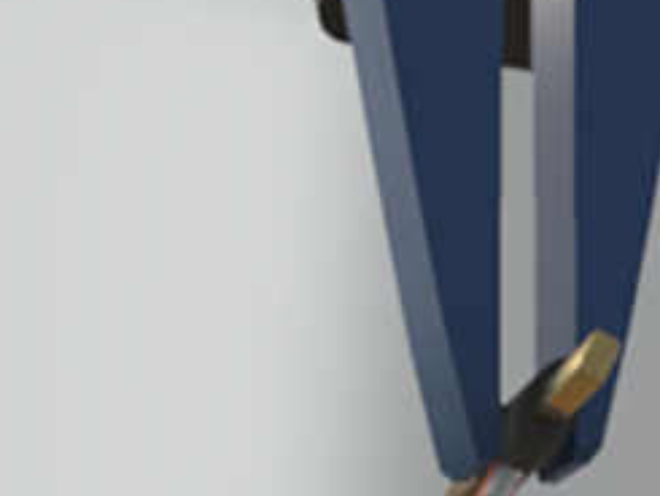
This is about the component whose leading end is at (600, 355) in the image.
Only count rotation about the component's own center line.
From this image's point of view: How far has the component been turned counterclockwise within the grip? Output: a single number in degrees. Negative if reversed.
-26.8

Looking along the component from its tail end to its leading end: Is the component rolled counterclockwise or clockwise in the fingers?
counterclockwise

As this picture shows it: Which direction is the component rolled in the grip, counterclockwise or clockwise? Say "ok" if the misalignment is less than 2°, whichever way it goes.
clockwise

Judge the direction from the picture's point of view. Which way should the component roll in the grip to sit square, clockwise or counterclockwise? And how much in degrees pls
26.8° counterclockwise
